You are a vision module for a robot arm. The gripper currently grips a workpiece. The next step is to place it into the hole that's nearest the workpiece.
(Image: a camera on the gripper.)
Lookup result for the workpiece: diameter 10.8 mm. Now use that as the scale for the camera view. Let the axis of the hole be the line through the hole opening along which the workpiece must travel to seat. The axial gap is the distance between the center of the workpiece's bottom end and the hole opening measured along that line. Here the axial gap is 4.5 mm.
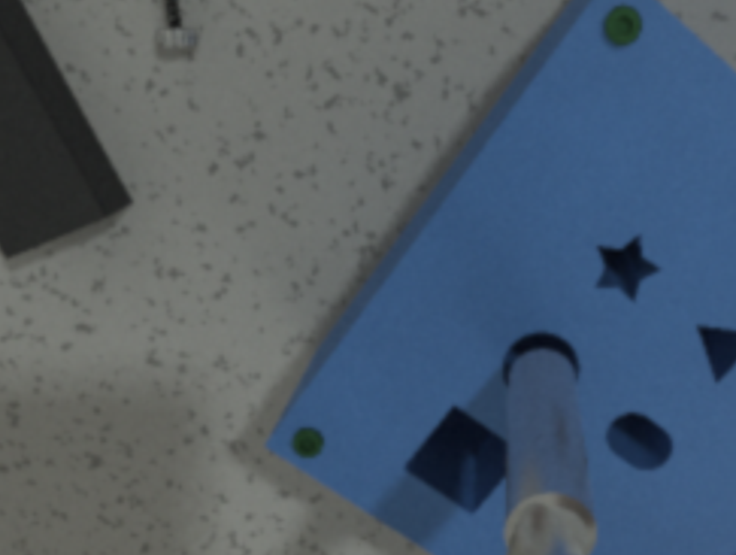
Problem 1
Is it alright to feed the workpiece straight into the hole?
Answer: Yes. It's lined up and straight, so guide it straight in.
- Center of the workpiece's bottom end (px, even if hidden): (541, 378)
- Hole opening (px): (540, 369)
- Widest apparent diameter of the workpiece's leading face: 53 px
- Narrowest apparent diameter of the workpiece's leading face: 49 px
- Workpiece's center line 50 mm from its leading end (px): (551, 536)
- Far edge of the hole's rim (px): (542, 404)
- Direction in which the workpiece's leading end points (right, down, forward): [-0.01, -0.44, 0.90]
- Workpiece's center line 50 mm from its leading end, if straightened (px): (551, 536)
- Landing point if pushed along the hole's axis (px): (541, 368)
